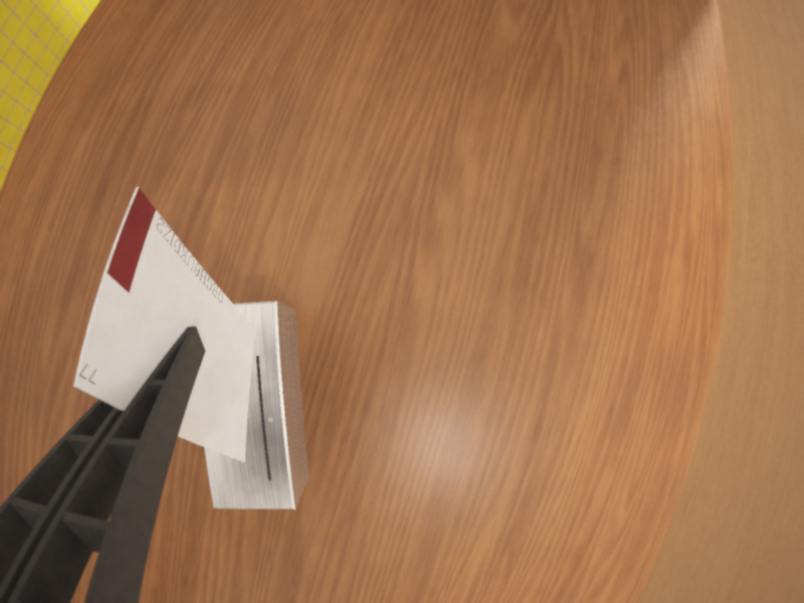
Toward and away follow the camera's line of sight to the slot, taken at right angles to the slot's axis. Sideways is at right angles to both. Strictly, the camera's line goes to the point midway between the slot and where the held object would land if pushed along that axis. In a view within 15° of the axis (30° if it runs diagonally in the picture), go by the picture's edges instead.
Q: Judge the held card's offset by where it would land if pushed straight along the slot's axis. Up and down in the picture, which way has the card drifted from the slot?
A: Up
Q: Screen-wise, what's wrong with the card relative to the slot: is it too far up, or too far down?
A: It's too far up on the screen.
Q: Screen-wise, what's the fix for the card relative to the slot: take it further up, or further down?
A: Take it further down on the screen.
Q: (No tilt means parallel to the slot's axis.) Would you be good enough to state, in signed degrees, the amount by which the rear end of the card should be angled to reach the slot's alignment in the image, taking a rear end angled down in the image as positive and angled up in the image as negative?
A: +26°
